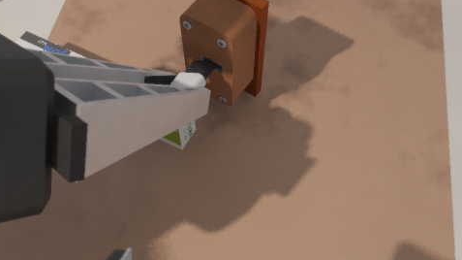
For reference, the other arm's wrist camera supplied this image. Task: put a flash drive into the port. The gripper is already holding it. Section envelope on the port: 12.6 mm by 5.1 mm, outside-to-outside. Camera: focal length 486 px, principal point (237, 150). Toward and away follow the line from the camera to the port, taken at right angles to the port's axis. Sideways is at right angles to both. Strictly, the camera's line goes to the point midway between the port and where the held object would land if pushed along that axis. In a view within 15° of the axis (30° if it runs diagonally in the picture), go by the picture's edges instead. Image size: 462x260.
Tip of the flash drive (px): (204, 63)
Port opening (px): (212, 64)
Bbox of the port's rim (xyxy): [201, 55, 222, 72]
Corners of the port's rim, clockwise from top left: (201, 55), (221, 66), (222, 72), (202, 61)
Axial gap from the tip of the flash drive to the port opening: 2.4 mm
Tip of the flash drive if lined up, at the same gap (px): (209, 67)
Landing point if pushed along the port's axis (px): (207, 60)
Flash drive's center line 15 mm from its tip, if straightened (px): (186, 83)
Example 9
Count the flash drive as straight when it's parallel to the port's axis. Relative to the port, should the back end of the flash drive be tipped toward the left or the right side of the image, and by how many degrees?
Toward the left side, 3 degrees
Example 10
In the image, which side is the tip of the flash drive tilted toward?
Left
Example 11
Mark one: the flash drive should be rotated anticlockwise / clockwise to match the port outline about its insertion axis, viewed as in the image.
clockwise
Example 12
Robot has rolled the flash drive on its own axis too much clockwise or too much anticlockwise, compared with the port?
anticlockwise
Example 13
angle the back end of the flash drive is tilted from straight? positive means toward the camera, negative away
+10°
